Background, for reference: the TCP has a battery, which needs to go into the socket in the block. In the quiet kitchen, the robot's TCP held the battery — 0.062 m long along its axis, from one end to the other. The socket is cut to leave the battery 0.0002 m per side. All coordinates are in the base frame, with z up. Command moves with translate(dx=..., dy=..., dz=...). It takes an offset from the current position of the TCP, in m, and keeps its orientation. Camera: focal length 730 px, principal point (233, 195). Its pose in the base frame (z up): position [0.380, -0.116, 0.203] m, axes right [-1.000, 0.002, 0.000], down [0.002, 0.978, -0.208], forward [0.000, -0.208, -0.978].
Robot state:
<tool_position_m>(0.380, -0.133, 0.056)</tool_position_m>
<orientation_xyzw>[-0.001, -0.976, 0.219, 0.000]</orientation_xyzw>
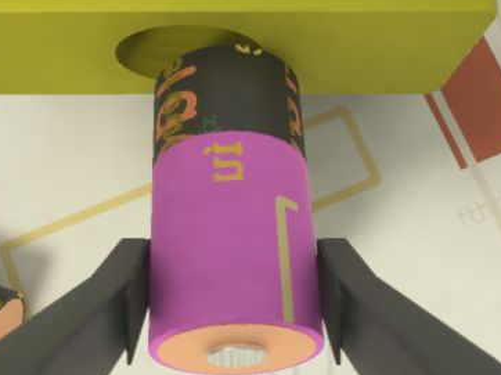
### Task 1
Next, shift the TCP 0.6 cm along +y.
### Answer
translate(dx=0.000, dy=0.006, dz=0.000)

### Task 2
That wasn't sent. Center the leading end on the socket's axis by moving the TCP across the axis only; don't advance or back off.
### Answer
translate(dx=0.008, dy=0.000, dz=0.005)
